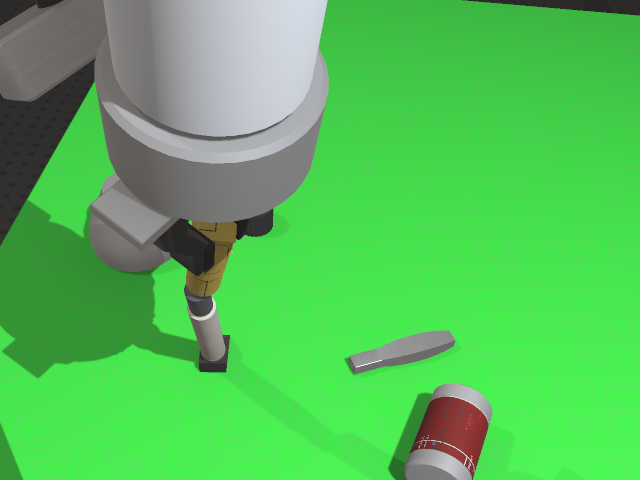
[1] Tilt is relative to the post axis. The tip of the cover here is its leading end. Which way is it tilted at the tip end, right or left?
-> left

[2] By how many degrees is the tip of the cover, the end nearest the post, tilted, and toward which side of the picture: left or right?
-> 9° to the left

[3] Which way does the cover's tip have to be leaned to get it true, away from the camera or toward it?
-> Toward

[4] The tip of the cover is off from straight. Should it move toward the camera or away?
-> toward

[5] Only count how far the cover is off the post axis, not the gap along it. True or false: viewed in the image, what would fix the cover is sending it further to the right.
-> False

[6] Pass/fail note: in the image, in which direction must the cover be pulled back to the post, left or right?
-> Left

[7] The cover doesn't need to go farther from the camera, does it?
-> No, it doesn't.

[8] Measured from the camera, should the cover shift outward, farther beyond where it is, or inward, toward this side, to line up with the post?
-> Inward

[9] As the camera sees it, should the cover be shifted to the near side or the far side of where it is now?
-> the near side
